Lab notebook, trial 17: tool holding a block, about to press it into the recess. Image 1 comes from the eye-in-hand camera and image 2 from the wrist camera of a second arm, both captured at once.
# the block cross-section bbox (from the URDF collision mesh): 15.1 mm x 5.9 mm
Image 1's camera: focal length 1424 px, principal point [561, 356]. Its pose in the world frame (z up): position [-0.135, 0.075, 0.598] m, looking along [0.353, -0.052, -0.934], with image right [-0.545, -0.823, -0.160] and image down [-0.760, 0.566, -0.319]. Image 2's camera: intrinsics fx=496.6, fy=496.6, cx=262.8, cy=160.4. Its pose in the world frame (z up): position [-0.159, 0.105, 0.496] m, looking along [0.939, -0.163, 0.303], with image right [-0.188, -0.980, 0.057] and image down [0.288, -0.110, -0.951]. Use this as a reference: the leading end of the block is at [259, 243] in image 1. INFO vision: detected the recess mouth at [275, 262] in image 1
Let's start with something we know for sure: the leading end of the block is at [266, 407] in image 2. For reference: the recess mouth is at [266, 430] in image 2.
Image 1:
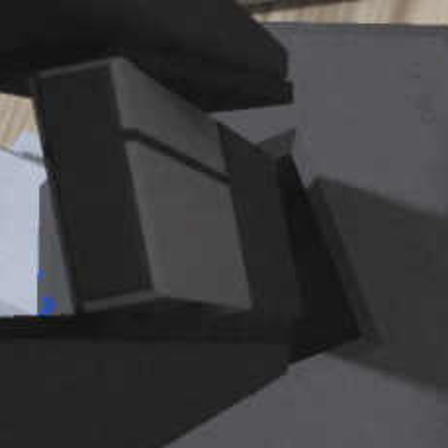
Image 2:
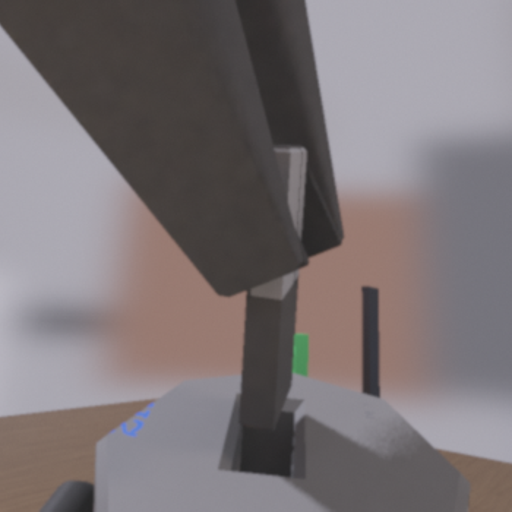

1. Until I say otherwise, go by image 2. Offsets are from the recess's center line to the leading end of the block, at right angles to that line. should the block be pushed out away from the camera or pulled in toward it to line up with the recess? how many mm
pulled in toward the camera, 1.8 mm
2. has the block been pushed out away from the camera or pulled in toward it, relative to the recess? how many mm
pushed out away from the camera, 1.8 mm
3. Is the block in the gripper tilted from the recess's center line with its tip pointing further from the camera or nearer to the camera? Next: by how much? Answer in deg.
0°
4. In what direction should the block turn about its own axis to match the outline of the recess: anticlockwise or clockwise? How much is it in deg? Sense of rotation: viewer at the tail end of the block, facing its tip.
anticlockwise, 10°
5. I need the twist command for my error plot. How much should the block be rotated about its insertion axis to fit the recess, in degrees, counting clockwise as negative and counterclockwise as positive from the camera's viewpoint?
10°
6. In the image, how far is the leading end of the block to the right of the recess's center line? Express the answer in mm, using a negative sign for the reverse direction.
-0.2
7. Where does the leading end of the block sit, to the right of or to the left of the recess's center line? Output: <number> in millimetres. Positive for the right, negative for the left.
-0.2
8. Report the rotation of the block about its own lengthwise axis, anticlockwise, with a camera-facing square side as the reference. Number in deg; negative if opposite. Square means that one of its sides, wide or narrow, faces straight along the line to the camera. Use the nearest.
-12
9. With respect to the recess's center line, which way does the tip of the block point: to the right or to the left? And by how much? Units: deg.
0°
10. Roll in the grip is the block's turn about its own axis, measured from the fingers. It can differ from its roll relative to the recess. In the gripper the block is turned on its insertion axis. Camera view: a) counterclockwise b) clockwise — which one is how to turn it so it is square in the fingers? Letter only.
b
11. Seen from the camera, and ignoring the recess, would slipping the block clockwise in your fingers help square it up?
Yes
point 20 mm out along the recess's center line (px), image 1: [224, 245]
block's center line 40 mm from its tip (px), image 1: [124, 195]
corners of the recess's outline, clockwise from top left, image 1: [191, 187], [287, 150], [360, 336], [263, 374]
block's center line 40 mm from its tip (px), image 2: [280, 181]
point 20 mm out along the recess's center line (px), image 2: [273, 316]
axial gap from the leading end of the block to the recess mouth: 3.0 mm
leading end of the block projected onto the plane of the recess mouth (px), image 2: [265, 424]
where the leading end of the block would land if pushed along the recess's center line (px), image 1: [266, 245]
